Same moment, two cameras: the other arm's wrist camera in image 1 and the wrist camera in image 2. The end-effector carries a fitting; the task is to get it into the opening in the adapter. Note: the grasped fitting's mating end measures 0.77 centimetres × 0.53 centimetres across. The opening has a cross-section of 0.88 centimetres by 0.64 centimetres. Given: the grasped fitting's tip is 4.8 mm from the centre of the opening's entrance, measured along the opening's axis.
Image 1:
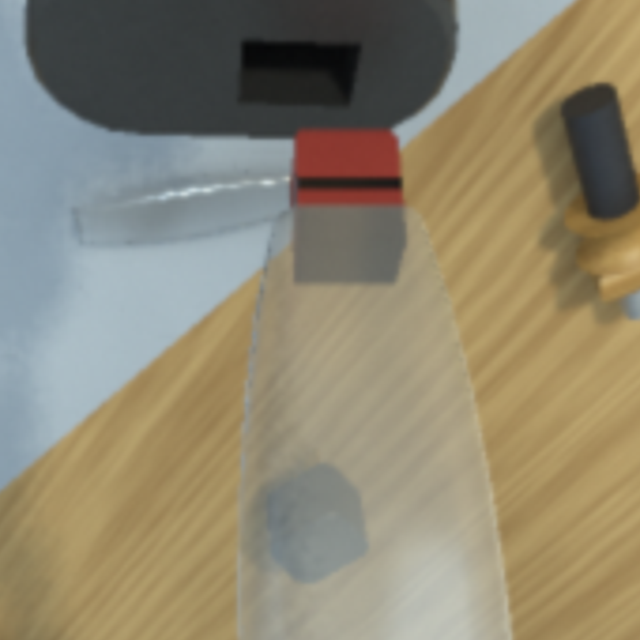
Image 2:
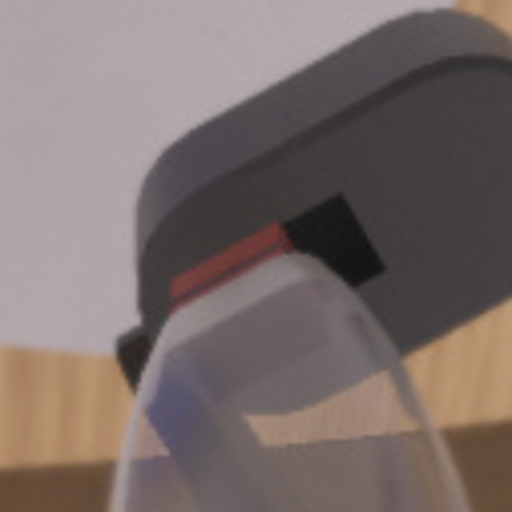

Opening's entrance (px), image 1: (297, 74)
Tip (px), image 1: (342, 152)
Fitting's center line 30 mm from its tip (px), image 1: (365, 513)
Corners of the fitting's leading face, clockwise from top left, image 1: (300, 130), (390, 130), (381, 173), (295, 173)
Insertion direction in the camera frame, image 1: [0.00, -0.95, 0.31]
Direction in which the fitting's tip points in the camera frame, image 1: [-0.02, -0.95, 0.33]
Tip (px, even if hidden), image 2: (244, 280)
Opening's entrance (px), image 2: (305, 263)
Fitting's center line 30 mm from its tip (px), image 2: (273, 483)
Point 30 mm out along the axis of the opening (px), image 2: (355, 441)
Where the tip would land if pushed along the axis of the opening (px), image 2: (239, 256)
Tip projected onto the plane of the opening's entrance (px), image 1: (340, 101)
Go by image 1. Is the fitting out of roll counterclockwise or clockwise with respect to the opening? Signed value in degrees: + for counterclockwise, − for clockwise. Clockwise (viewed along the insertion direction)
1
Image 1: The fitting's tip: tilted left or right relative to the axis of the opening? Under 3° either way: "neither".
neither
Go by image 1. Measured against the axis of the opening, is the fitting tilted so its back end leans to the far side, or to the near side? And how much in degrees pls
Near side, 1°
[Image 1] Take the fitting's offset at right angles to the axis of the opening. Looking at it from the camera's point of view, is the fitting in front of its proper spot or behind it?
behind
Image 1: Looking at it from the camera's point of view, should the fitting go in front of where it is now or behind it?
front
